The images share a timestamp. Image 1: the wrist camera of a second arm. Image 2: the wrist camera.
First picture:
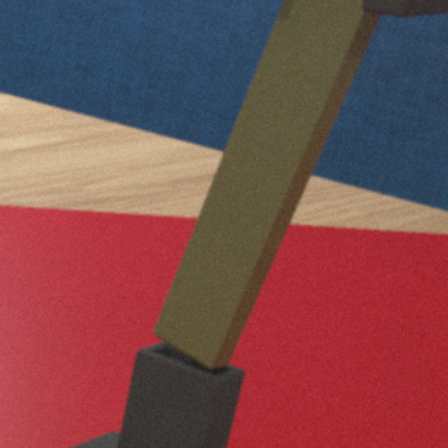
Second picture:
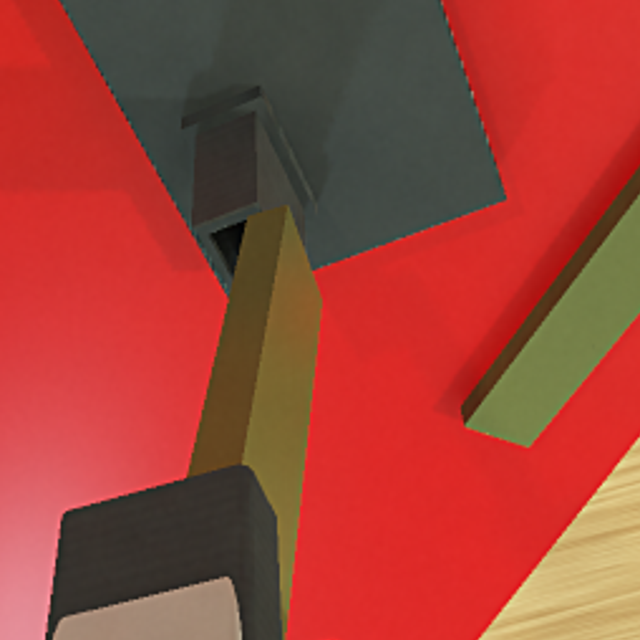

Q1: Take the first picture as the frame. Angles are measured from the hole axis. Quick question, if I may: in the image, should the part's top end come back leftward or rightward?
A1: It should come back 9° leftward.
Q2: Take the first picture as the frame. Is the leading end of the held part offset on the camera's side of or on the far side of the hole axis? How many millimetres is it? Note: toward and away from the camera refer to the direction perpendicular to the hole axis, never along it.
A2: Camera's side, 7.7 mm
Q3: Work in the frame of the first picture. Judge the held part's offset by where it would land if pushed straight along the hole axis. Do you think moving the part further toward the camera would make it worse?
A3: Yes
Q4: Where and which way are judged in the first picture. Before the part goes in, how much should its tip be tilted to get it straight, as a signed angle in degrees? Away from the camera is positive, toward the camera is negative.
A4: -2°
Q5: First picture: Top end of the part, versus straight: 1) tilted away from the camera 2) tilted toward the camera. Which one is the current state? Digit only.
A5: 2
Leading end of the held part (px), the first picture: [188, 351]
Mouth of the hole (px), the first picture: [190, 359]
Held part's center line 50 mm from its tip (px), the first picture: [277, 137]
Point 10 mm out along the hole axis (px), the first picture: [199, 318]
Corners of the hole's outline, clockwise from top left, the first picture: [150, 350], [167, 344], [231, 368], [215, 374]
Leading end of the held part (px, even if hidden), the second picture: [286, 256]
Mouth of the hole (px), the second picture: [252, 269]
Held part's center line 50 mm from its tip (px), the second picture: [254, 449]
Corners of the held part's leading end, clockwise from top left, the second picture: [255, 216], [285, 208], [316, 294], [287, 302]
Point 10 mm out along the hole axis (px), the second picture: [253, 307]
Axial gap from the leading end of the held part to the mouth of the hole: 4.6 mm
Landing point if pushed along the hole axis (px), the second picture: [285, 239]
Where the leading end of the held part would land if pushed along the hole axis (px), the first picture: [184, 370]
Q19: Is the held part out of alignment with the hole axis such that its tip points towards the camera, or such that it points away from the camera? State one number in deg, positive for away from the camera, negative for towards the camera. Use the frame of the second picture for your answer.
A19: 7
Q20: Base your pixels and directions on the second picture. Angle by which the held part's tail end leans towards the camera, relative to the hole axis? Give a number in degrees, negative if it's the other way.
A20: 7
